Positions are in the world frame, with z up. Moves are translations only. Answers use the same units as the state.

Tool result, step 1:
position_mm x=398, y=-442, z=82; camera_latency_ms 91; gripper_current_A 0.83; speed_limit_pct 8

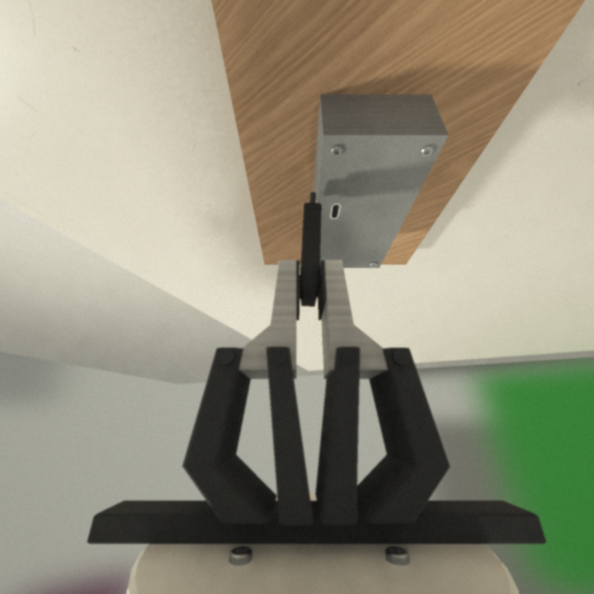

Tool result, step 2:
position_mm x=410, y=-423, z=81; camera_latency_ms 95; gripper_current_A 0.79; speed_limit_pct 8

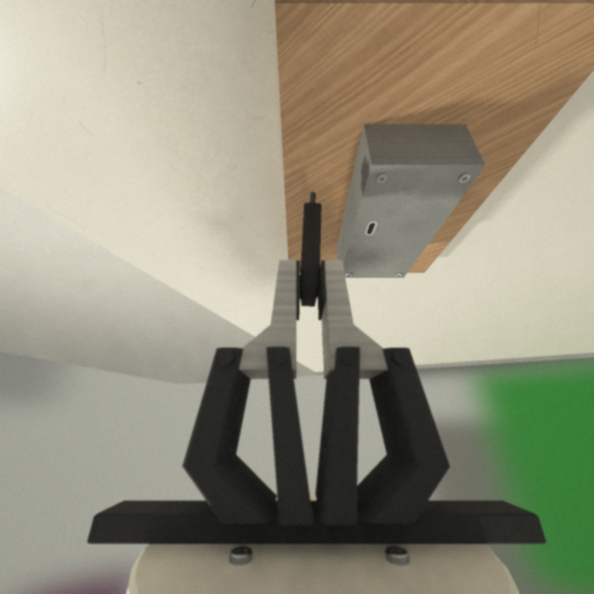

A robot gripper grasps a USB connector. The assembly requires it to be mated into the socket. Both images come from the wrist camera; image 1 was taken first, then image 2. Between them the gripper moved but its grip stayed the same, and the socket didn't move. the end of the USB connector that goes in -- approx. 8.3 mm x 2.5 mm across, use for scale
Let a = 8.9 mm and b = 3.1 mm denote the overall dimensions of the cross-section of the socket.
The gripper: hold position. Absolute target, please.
x=410, y=-423, z=81
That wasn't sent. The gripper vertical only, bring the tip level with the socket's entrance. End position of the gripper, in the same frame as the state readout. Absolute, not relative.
x=410, y=-423, z=78
